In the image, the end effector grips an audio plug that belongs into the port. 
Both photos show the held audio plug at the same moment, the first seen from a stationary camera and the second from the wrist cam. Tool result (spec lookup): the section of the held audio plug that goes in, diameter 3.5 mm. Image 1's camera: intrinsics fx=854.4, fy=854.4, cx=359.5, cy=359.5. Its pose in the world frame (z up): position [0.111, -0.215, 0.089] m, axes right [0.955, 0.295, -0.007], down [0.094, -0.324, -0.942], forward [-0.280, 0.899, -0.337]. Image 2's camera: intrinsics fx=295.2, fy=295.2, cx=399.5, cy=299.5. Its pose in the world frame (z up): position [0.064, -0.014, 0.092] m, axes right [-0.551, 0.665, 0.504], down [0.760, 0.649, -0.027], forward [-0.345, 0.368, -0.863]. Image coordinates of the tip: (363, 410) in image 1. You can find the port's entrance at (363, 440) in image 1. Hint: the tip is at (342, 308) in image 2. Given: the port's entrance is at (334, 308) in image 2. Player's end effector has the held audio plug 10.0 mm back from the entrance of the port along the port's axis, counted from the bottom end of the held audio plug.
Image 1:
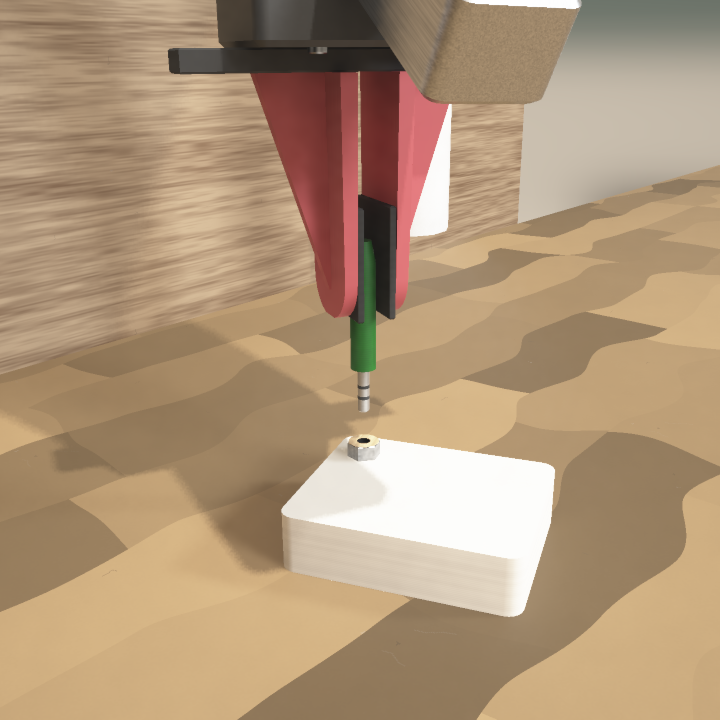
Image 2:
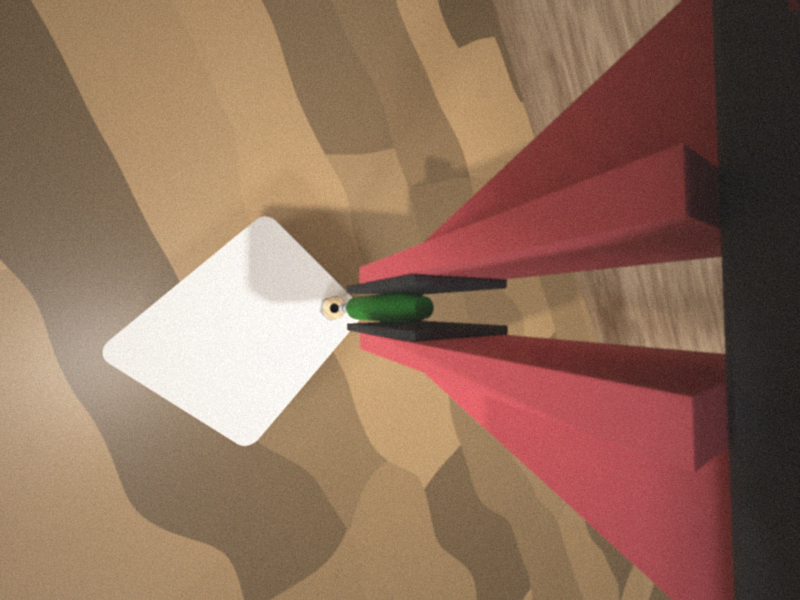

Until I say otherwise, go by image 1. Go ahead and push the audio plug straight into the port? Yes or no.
Yes. It's lined up and straight, so guide it straight in.
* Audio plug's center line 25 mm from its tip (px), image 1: (363, 332)
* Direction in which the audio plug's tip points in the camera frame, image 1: [0.01, 0.94, 0.34]
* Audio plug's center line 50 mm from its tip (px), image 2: (417, 307)
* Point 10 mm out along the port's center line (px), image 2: (342, 308)
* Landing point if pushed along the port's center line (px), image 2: (334, 308)
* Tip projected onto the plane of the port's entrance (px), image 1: (363, 440)
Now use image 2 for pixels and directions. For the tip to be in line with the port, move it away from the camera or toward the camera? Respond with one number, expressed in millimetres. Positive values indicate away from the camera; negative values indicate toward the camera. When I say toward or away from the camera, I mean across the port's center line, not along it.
0.0
